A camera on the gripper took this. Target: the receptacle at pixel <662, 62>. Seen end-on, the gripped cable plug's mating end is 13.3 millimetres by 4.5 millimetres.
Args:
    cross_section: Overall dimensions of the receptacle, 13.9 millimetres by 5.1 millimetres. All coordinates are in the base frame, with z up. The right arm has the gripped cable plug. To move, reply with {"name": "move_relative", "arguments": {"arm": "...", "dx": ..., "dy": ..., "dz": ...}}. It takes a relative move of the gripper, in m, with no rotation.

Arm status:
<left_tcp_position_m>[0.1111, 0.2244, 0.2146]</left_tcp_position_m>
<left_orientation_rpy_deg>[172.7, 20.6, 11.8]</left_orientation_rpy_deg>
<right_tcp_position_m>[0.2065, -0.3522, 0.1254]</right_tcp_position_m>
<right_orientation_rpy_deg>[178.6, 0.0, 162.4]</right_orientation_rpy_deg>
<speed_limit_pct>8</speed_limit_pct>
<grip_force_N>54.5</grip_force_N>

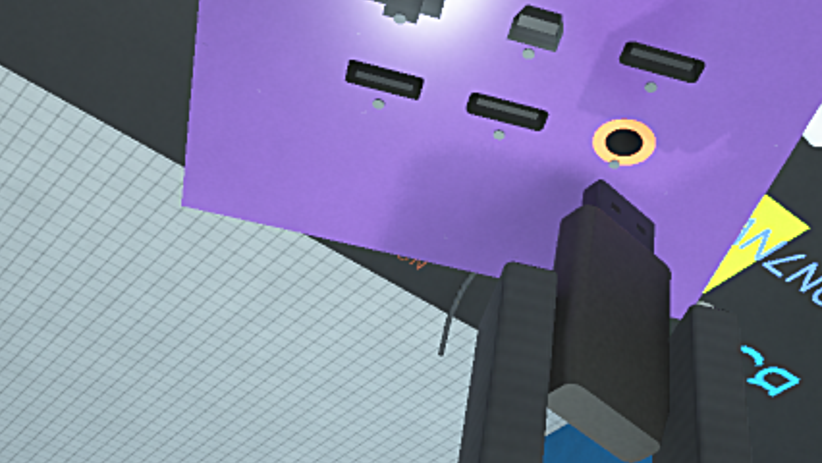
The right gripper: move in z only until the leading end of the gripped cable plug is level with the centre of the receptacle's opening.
{"name": "move_relative", "arguments": {"arm": "right", "dx": 0.0000, "dy": 0.0000, "dz": -0.0156}}

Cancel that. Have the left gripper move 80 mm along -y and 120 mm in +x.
{"name": "move_relative", "arguments": {"arm": "left", "dx": 0.1200, "dy": -0.0800, "dz": 0.0000}}
